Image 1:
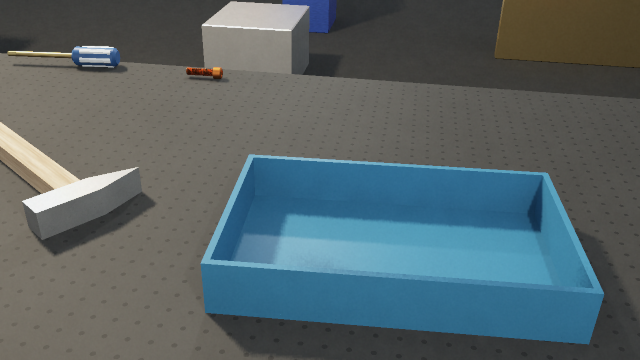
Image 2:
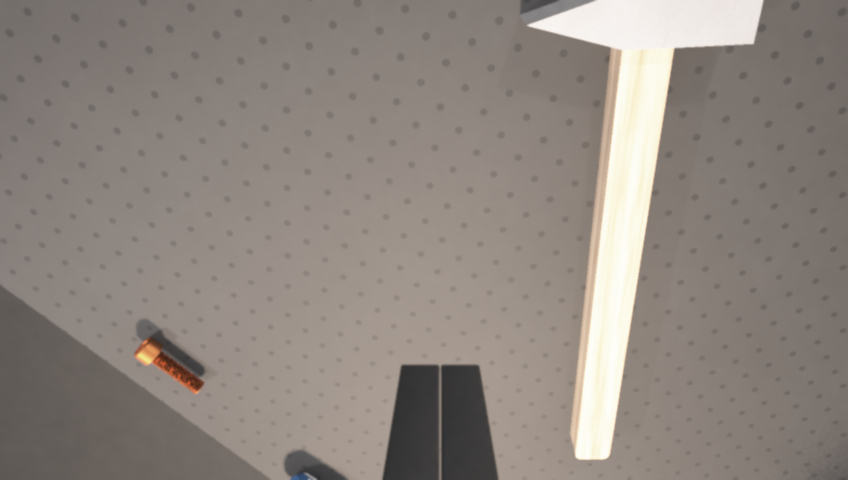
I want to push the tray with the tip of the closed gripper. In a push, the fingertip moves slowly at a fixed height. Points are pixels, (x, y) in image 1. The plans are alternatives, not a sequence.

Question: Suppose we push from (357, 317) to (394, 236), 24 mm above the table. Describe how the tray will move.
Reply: It slides along with almost no turn.

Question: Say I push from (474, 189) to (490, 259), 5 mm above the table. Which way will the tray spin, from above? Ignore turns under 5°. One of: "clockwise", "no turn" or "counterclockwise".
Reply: clockwise

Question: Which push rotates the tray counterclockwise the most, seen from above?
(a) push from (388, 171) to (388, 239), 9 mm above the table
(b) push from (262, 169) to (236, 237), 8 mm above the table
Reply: (b)

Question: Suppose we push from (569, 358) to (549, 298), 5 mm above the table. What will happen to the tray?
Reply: It slides, and turns counterclockwise by about 15° (seen from above).

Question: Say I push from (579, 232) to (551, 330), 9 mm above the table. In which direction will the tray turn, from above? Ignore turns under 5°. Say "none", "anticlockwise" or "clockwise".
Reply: clockwise

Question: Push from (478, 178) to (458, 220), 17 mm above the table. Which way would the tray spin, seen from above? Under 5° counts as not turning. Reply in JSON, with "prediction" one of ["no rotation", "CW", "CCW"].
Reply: {"prediction": "CW"}
